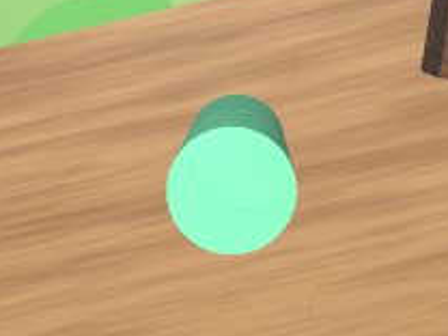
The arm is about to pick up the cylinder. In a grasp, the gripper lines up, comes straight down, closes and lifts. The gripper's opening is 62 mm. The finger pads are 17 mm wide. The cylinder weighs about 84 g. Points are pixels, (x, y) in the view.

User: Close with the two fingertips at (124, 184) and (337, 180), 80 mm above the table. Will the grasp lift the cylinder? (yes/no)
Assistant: yes
